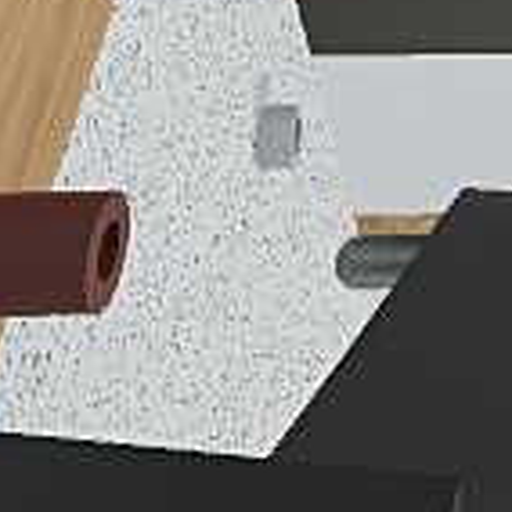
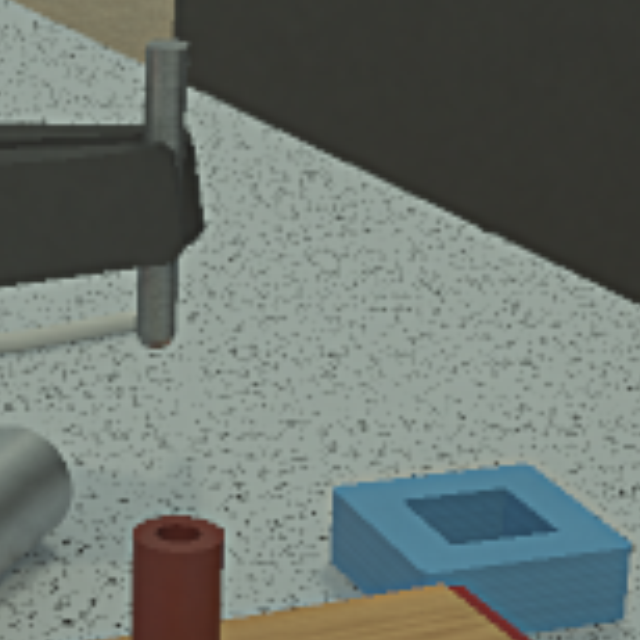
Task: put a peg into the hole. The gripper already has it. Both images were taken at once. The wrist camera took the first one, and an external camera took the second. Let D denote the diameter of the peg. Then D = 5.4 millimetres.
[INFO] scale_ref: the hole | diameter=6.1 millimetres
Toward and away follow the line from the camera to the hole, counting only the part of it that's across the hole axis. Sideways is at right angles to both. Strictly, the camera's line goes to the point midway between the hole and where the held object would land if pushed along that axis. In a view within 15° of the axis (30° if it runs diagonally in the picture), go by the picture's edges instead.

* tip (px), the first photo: [335, 263]
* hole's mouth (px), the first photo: [109, 250]
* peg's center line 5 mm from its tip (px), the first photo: [381, 261]
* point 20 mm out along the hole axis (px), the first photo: [289, 246]
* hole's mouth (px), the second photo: [178, 533]
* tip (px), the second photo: [155, 348]
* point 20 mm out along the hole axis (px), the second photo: [182, 394]
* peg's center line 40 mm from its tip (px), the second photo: [167, 49]
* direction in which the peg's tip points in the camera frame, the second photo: [-0.03, 0.92, 0.38]
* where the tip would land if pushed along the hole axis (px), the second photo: [150, 528]
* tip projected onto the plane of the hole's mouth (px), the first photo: [93, 269]
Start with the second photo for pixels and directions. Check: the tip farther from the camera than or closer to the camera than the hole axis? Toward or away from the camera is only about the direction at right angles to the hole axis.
farther
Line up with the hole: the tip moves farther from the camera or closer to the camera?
closer
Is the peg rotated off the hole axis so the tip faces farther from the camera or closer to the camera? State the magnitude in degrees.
0 degrees
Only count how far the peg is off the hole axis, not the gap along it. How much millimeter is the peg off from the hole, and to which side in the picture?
3.8 mm to the left
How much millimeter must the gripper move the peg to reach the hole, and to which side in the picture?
3.8 mm to the right
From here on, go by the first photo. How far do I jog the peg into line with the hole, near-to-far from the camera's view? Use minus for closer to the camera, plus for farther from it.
+3.7 mm
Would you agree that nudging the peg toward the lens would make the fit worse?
Yes
